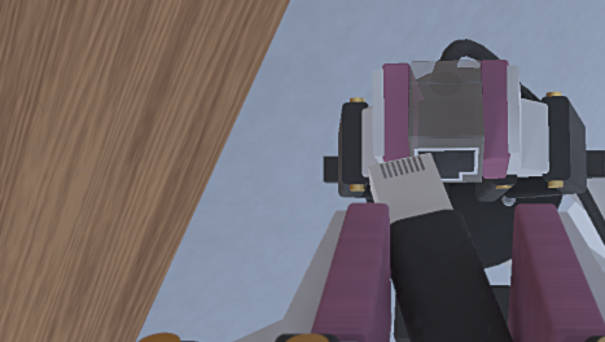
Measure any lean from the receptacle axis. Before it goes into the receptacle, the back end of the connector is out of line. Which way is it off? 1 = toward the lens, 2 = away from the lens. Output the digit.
1

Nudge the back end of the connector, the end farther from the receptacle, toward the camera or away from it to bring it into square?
Away from it

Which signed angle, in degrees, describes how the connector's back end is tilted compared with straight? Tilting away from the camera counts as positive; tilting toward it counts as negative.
-2°

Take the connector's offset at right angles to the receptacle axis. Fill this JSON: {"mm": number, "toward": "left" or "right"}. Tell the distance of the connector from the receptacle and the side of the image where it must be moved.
{"mm": 9.2, "toward": "right"}

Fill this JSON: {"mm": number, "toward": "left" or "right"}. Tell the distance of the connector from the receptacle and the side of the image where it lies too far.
{"mm": 9.2, "toward": "left"}

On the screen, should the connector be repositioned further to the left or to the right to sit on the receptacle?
It should be repositioned further to the right.

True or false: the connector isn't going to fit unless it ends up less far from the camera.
False

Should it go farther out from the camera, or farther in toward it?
Farther out from the camera, 15.2 mm.

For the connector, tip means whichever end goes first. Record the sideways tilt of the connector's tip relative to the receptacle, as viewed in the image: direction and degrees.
Left, 16°

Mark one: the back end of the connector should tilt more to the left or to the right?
left
